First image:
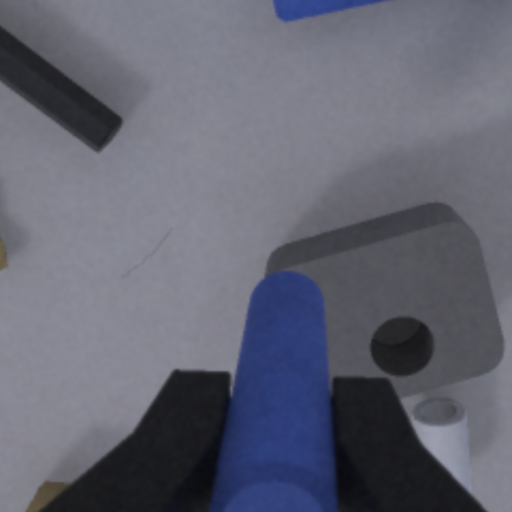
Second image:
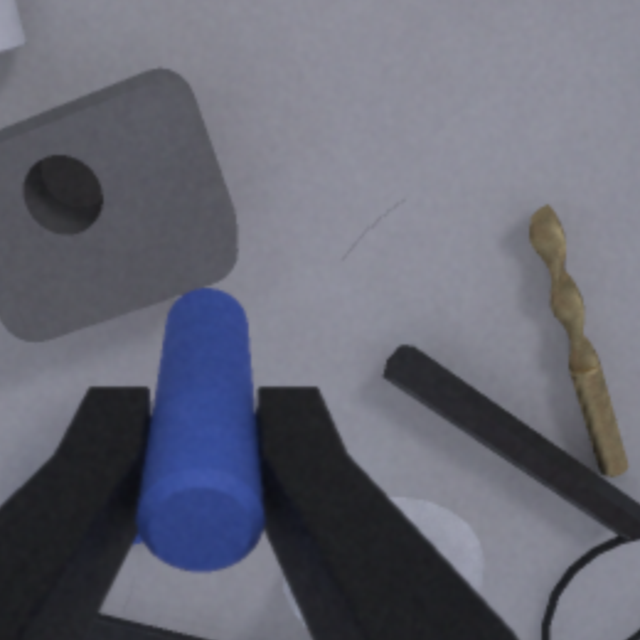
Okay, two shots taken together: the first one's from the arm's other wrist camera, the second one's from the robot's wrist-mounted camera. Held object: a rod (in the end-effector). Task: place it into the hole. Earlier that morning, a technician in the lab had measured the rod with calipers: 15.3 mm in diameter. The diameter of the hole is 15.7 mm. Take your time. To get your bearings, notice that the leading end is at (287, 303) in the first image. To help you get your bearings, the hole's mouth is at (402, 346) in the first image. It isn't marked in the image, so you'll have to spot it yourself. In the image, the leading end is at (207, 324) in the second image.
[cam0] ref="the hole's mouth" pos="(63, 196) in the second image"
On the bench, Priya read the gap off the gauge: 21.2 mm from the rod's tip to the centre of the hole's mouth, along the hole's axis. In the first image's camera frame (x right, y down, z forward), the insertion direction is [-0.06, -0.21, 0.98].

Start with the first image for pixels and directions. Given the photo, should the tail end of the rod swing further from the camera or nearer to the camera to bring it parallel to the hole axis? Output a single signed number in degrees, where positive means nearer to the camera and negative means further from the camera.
2

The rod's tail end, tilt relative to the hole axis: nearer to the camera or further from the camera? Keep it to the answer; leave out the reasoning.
Further

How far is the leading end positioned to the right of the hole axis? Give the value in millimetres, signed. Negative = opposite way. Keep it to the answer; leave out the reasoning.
-24

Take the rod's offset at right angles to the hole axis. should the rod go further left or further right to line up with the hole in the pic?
further right

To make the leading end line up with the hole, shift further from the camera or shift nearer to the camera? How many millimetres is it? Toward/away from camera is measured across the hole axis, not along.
24 mm further

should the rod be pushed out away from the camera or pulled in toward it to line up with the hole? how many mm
pushed out away from the camera, 24 mm
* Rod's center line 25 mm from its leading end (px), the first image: (283, 362)
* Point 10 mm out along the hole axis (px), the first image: (408, 365)
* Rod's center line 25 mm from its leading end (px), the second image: (205, 383)
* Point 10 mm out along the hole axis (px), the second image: (54, 211)
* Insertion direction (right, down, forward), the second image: [0.00, -0.54, 0.84]
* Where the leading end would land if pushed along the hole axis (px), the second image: (208, 282)
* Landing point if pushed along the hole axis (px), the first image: (288, 270)
